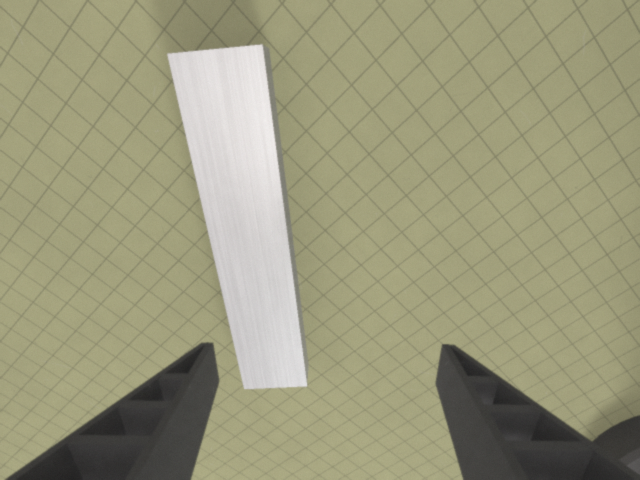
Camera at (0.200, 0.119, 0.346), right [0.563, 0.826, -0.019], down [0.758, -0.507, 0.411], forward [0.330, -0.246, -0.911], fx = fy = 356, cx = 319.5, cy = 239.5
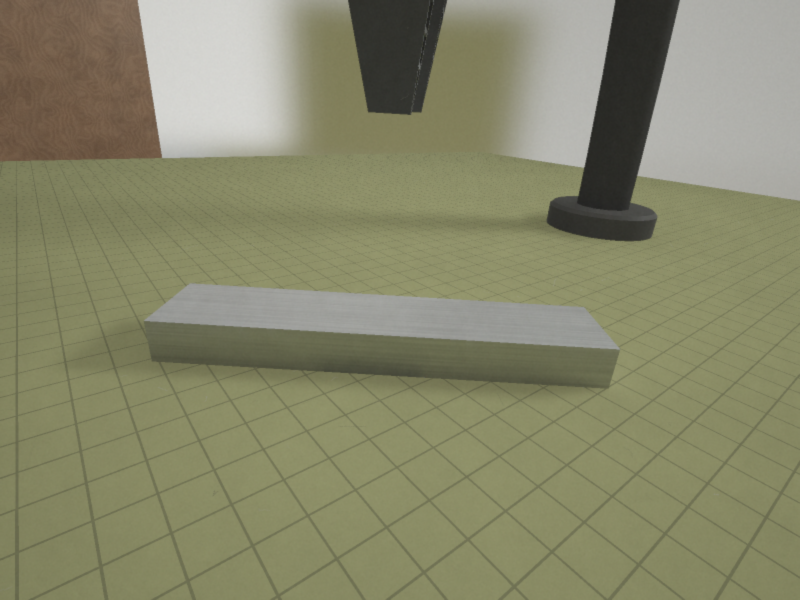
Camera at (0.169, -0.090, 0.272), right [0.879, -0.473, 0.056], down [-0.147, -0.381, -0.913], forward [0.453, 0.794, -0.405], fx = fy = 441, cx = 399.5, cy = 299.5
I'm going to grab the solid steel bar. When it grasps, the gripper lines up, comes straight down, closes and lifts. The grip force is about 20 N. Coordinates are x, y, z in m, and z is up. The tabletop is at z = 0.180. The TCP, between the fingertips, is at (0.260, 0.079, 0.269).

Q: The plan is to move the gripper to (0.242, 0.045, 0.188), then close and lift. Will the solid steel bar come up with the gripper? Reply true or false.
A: true

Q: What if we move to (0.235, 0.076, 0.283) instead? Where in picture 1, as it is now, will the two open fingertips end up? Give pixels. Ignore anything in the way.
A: (115, 341) and (393, 343)

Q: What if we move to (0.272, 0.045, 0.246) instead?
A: (185, 377) and (351, 378)

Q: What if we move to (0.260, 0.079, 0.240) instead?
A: (239, 303) and (414, 304)
